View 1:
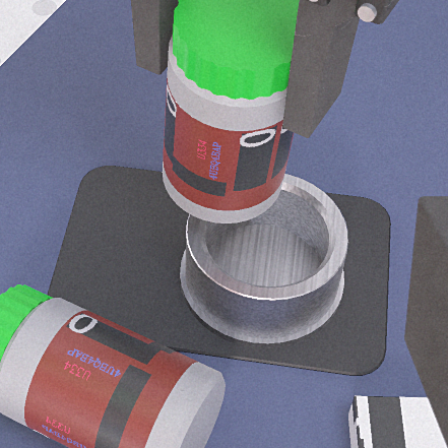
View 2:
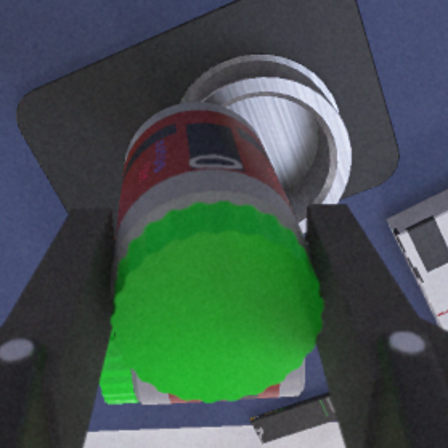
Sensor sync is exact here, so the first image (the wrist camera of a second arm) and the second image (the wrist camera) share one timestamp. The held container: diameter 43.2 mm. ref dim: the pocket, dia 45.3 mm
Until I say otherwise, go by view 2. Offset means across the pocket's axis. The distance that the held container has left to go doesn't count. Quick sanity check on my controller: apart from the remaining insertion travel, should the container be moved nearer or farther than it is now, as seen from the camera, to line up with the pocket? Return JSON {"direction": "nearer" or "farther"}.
{"direction": "farther"}

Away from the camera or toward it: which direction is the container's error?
Toward the camera.

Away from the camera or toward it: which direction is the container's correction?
Away from the camera.

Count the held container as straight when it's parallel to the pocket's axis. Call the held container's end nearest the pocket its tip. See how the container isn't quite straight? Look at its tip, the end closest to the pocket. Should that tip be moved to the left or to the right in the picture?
Right

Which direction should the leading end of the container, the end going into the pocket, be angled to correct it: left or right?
right

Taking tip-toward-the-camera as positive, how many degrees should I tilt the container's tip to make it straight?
-2.7 degrees

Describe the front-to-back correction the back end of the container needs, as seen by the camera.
Leaning toward the camera

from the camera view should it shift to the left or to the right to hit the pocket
to the right
